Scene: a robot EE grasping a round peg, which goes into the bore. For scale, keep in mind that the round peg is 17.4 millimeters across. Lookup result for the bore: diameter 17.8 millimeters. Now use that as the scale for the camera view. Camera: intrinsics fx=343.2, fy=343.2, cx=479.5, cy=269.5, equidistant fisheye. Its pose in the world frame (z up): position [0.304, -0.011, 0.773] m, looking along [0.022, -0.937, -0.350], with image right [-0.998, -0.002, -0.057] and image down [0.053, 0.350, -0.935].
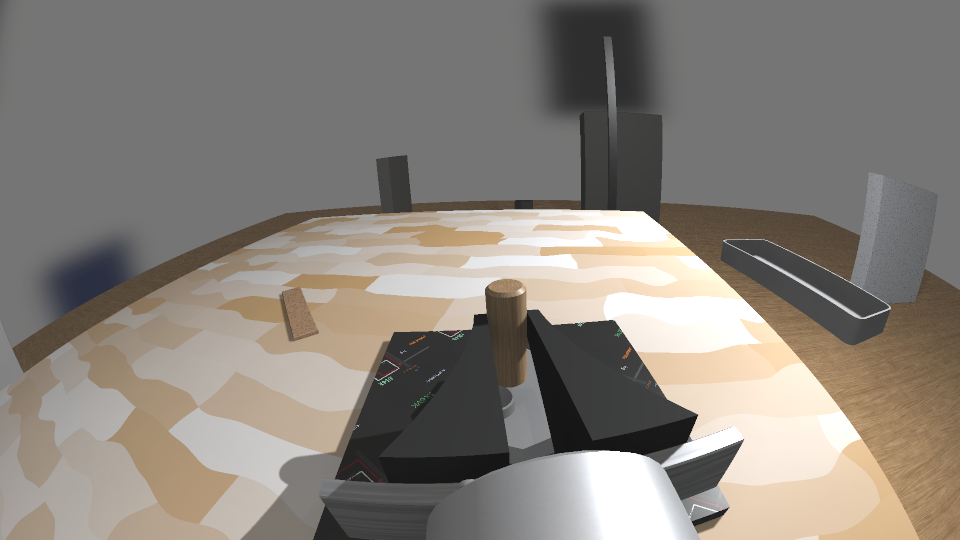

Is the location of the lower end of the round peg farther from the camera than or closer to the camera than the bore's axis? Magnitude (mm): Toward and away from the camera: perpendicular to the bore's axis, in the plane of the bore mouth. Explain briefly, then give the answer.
Leading end at [509, 378], bore at [493, 397]
Gap along the axis ≈ 6.4 mm
Pushed straight in, it lands at [509, 388]
Its miss has a component of 8.3 px farther from the camera
Scale that way ≈ 1.32 px/mm
Offset = 8.3 / 1.32 = 6.3 mm
Final answer: farther, 6.3 mm

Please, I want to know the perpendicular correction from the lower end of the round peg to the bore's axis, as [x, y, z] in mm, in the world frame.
[7.9, 6.1, 0.0]

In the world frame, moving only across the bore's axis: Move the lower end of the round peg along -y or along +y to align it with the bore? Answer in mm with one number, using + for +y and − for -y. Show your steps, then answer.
Move right ≈ -7.7 mm, along [-1.00, 0.03, 0.00]
Move farther from the camera ≈ -6.3 mm, along [-0.03, -1.00, 0.00]
y: -7.7 × 0.03 + -6.3 × -1.0 = 6.1 mm
Final answer: 6.1

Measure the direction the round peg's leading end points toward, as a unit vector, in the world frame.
[-0.01, 0.00, -1.00]

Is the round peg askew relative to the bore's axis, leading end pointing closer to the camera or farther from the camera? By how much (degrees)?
0 deg

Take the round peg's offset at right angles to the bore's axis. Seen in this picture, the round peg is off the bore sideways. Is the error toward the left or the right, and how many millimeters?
Toward the right, 7.7 mm

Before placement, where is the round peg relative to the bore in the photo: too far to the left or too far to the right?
It's too far to the right.

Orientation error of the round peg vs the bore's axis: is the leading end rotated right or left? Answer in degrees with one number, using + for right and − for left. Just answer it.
1

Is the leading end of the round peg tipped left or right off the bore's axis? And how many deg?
right, 1 deg
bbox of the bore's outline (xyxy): [475, 385, 512, 409]
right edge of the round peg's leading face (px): [524, 377]
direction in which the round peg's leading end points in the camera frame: [0.07, 0.93, 0.35]
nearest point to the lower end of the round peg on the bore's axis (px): [493, 387]
